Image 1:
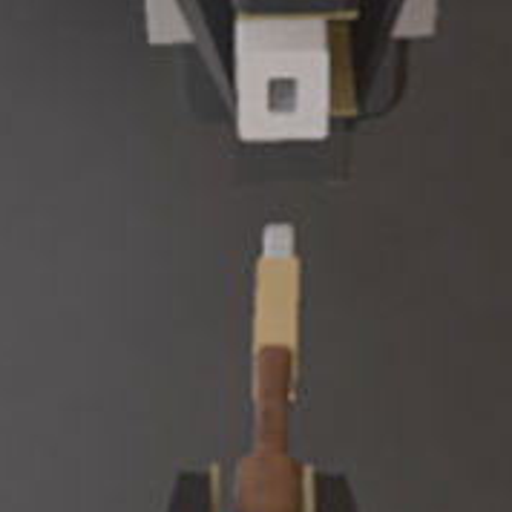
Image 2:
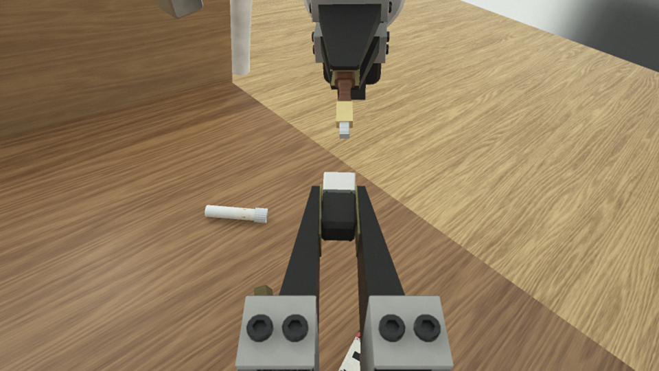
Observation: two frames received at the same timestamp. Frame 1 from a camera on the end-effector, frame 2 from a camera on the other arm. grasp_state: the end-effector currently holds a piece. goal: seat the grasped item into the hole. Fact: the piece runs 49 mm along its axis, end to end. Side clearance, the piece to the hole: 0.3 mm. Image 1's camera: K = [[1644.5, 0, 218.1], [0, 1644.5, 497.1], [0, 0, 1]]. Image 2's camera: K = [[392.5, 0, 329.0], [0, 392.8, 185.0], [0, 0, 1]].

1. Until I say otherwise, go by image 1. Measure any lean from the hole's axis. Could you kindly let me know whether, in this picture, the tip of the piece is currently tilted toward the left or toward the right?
The tip is tilted toward the right.

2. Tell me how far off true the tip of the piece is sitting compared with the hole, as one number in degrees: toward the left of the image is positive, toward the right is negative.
-2°

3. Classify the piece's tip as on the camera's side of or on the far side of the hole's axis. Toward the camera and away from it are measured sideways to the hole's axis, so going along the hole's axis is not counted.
far side

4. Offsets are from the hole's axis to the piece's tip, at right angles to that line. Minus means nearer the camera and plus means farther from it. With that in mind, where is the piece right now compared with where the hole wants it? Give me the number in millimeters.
+1.6 mm

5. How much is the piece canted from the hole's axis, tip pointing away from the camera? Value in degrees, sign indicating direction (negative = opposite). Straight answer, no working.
0
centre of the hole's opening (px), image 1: (282, 96)
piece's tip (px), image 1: (279, 241)
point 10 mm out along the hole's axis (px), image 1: (284, 146)
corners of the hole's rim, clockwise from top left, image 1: (267, 78), (297, 77), (298, 113), (267, 114)
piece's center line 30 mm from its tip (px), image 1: (271, 439)
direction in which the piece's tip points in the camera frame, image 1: [0.05, -0.72, 0.70]
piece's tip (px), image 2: (344, 136)
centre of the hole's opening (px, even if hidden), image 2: (339, 181)
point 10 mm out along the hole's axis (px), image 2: (339, 163)
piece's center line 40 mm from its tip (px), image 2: (344, 79)
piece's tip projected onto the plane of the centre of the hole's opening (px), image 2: (343, 180)
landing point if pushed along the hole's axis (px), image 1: (276, 108)

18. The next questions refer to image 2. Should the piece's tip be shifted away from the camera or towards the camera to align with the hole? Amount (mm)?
away, 0.8 mm

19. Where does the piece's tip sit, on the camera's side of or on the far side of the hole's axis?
camera's side

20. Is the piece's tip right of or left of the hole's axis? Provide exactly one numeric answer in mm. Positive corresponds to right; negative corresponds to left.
1.6

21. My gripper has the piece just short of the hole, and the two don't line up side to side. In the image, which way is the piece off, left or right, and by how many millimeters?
Right, 1.6 mm
